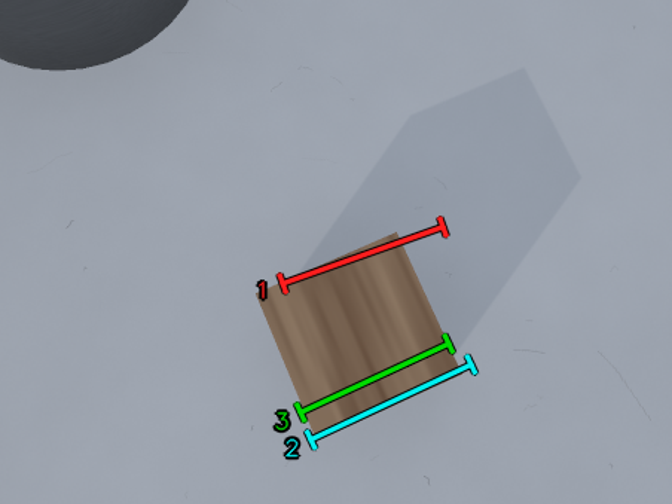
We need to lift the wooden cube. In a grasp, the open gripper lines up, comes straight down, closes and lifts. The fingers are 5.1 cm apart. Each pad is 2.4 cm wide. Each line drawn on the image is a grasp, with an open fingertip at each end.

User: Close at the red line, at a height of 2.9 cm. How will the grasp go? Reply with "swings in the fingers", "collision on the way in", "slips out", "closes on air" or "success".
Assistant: collision on the way in
